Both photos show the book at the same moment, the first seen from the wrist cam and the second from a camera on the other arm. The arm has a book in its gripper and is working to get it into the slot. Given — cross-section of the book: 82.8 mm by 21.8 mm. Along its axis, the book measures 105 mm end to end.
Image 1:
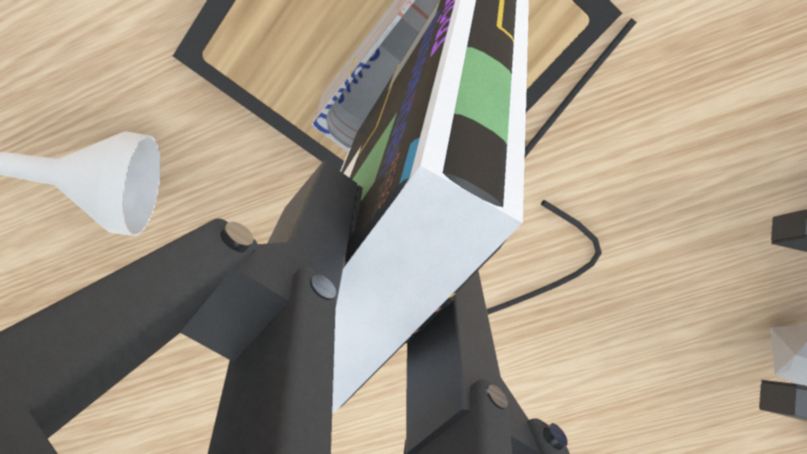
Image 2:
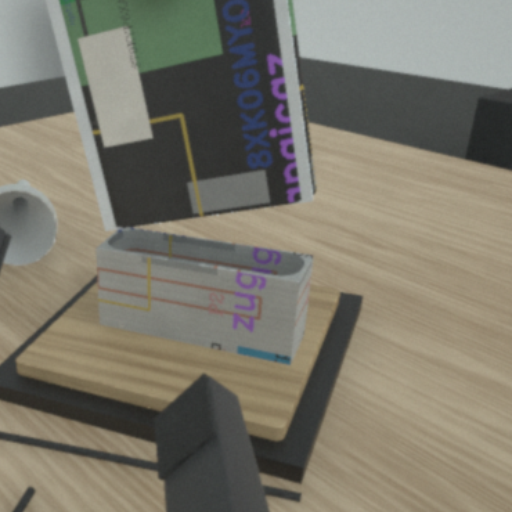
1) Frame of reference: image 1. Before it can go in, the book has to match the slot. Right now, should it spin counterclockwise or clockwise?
clockwise
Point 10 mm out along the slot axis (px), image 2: [203, 228]
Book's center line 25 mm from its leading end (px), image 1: [418, 117]

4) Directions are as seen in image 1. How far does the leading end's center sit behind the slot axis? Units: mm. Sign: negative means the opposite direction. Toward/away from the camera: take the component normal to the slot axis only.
0
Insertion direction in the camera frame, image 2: [0.04, 0.87, 0.50]

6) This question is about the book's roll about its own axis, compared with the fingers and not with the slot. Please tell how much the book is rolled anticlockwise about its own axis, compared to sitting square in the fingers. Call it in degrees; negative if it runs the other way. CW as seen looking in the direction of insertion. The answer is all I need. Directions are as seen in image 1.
9
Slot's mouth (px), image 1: [409, 59]
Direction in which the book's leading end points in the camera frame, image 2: [0.24, 0.89, 0.39]
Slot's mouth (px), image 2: [202, 251]

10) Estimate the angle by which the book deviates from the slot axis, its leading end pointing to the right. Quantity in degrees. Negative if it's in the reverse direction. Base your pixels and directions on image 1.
9

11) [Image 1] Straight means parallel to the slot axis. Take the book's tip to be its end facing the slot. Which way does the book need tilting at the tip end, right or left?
Left
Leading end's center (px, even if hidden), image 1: [429, 78]
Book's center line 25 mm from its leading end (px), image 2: [197, 146]
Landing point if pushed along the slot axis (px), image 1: [427, 59]
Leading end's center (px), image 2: [209, 208]
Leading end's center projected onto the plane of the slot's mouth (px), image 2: [207, 257]
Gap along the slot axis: 21 mm
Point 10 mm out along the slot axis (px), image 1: [409, 67]

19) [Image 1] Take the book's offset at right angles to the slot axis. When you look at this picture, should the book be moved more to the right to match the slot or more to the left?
left

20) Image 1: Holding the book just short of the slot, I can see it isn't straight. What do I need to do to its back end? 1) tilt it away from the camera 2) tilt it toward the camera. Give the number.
2

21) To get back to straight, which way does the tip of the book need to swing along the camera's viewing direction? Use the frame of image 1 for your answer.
Away from the camera

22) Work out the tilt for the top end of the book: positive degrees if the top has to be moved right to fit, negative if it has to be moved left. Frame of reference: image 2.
+13°

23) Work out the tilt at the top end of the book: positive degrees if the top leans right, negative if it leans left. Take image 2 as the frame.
-13°

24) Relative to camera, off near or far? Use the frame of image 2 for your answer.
Near

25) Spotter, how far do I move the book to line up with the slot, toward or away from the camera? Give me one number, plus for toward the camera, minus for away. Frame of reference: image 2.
-6 mm
